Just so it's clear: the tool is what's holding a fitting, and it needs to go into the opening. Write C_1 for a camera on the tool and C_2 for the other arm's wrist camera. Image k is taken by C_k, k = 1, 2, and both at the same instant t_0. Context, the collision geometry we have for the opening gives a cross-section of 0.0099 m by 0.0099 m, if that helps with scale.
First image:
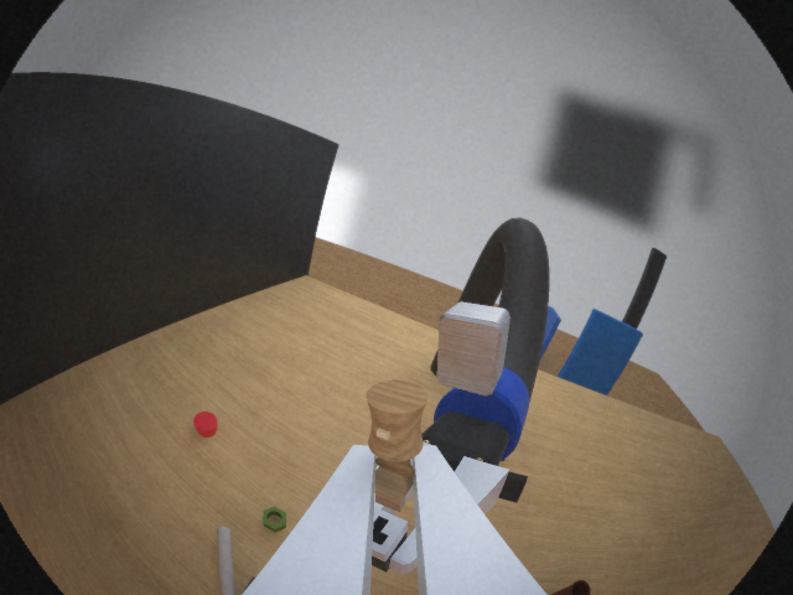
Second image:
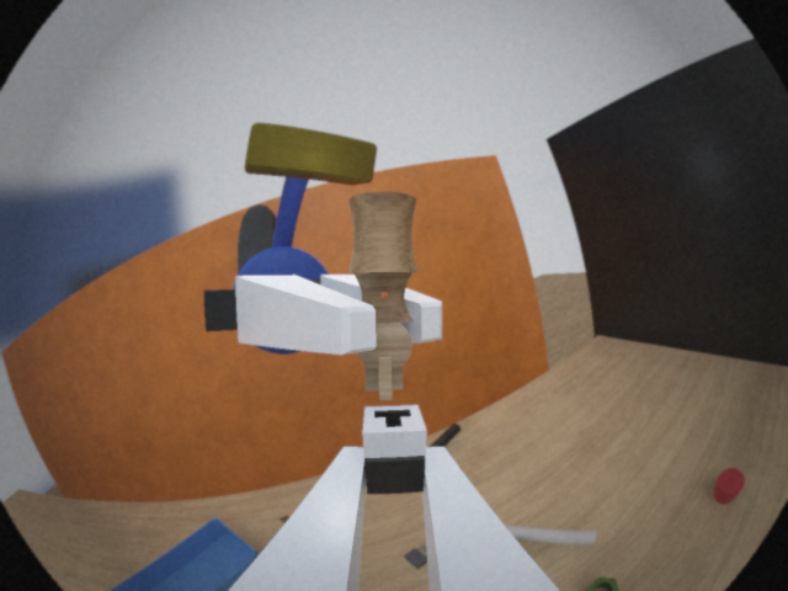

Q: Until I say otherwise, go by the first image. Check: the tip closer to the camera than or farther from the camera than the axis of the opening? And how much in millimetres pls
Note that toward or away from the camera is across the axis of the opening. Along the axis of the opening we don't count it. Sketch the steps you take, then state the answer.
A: The first image: tip at x=394, y=498, opening at x=376, y=528
The second image: tip at x=384, y=392, opening at x=393, y=418
Let g be the gap along the axis, d the offset away from the first image's camera, and s the offset to the right in the first image
s ≈ 6.8 mm
In the first image it looks 10.3 mm out along the axis: 0.45 g + 0.89 d - 0.06 s = 10.3
In the second image it looks 6.4 mm out along the axis: 0.89 g - 0.37 d - 0.27 s = 6.4
Solving: g = 11.8 mm, d = 6.1 mm
Final answer: 6.1 mm farther

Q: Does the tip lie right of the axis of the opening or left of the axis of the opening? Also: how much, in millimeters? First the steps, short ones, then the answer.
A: Tip at x=394, y=498, opening at x=376, y=528
Gap along the axis ≈ 11.8 mm
Pushed straight in, it lands at x=394, y=514
Its miss has a component of 18.6 px right
Scale that way ≈ 2.74 px/mm
Offset = 18.6 / 2.74 = 6.8 mm
Final answer: 6.8 mm right

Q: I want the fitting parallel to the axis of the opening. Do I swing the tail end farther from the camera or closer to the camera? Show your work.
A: Tip at x=394, y=498
30 mm back along its center line: x=395, y=440
If it were straight, that would be at x=393, y=443
The difference has a component of 2.9 px farther from the camera
At about 2.45 px/mm, that's 2.9 / 2.45 = 1.2 mm
Its tail end leans asin(1.2 / 30) = 2° that way, so its tip points closer to the camera
Final answer: Closer

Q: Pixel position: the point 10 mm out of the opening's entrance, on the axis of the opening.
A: x=374, y=516

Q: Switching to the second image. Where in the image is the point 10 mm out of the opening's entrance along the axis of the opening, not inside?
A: x=392, y=386

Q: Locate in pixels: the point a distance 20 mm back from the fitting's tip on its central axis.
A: x=383, y=312

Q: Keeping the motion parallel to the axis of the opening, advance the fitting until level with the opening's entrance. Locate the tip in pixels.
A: x=385, y=433

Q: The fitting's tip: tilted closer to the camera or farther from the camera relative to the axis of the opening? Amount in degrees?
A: 3° farther

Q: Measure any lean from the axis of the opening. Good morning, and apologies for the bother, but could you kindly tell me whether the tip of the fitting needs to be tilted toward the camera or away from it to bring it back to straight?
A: Toward
